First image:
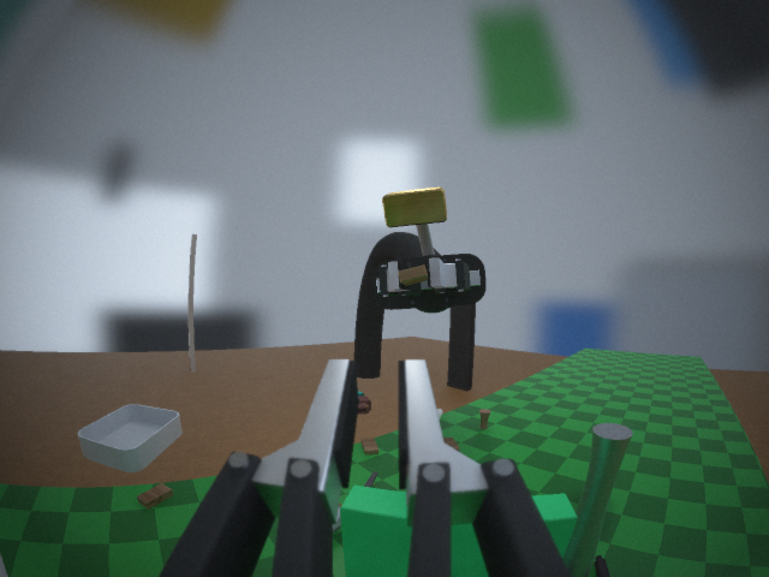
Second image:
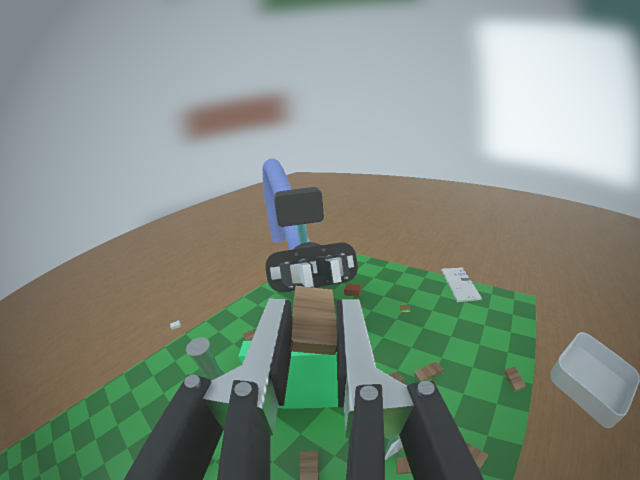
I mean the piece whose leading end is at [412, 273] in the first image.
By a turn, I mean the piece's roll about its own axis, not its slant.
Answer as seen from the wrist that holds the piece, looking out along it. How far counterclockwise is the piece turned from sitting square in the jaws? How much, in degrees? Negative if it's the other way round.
-10
